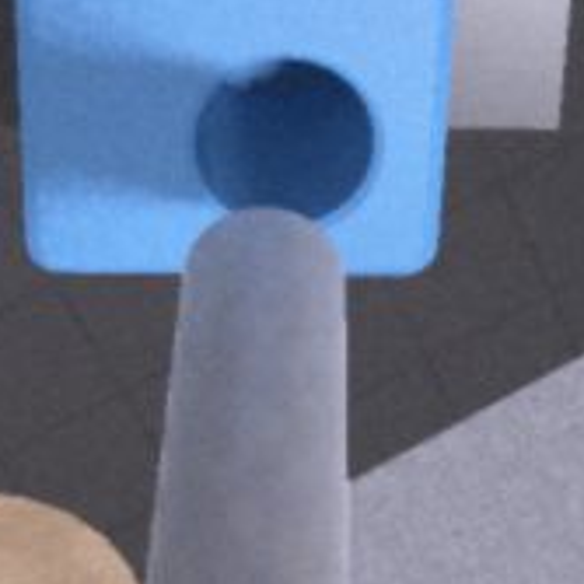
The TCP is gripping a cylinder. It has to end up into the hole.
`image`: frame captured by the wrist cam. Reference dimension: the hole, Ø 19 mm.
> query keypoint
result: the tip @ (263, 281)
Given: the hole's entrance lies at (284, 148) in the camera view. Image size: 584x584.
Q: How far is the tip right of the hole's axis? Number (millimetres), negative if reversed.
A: -2.6
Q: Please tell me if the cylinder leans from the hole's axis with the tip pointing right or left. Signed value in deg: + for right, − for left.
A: 2
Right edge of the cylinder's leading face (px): (344, 278)
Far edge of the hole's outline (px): (287, 230)
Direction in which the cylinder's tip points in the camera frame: [0.05, -0.57, 0.82]
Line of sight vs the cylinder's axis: 28 deg
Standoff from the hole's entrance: 29.2 mm
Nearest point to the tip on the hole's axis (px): (291, 278)
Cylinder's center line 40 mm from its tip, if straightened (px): (271, 521)
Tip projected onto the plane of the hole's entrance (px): (258, 150)
